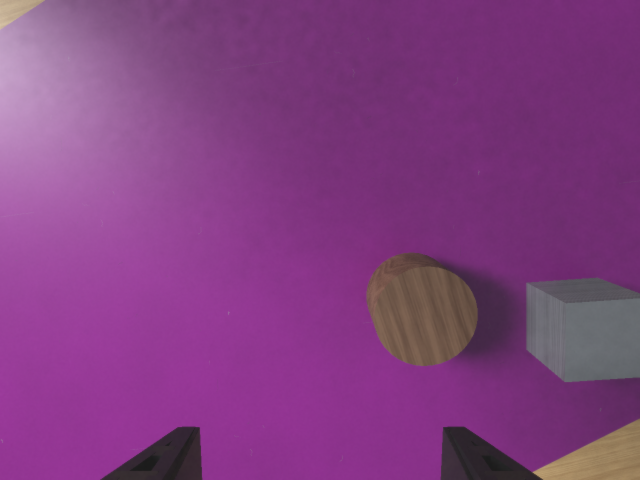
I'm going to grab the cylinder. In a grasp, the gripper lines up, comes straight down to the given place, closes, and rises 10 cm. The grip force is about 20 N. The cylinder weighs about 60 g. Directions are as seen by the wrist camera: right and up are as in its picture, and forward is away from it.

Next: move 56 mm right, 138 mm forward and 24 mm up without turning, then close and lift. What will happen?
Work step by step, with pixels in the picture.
Open fingertips: (361, 297) and (470, 297)
Their height above the table: 20 mm
Way in: clear.
The fingers overlap it by 22 mm from their tips.
Width at the pads: 54 mm
Once gripped, the pads press on it head-on.
Weight: about 60 g
Center of mass: (417, 305), 5 mm horizontally from the middle of where it's gripped
The pads can hold that.
Answer: It's held firmly, and lifts cleanly.
